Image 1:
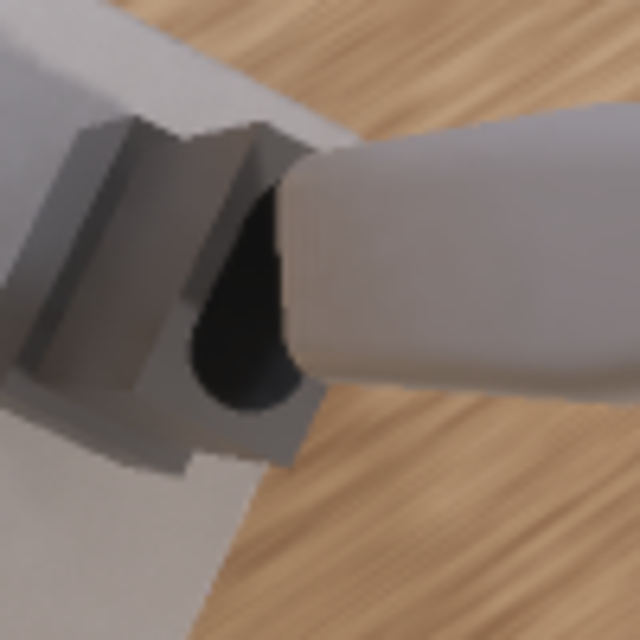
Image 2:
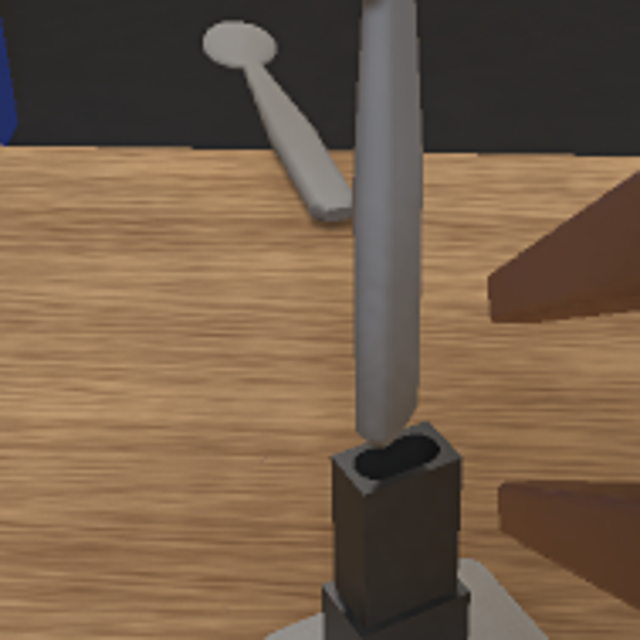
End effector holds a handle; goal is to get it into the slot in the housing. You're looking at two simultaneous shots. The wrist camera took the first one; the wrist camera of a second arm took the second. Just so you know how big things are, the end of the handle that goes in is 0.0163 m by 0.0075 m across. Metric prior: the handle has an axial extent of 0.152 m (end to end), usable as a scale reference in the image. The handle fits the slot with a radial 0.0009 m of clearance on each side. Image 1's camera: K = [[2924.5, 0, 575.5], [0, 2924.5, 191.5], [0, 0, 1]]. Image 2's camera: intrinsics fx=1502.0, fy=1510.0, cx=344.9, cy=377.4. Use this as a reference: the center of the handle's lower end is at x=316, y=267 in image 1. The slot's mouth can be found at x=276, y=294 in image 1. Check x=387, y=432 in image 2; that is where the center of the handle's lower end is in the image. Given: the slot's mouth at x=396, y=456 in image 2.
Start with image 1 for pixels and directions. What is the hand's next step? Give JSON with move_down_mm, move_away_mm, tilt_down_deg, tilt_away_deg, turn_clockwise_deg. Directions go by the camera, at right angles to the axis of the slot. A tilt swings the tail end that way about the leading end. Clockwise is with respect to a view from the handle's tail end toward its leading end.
{"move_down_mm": 1.9, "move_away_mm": -1.0, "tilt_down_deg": 0, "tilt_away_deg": 0, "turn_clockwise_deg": 30}

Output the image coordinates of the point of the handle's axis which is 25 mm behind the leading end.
x=429, y=262

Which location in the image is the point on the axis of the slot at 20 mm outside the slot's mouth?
x=359, y=293

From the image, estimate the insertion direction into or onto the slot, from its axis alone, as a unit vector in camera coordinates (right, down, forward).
[-0.37, 0.04, 0.93]

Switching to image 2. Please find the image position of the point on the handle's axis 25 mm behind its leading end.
x=387, y=325

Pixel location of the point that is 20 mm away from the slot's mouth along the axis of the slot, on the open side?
x=397, y=374

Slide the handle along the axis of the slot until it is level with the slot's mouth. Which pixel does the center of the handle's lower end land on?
x=387, y=460

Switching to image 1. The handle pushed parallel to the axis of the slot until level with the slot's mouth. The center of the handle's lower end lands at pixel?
x=288, y=268
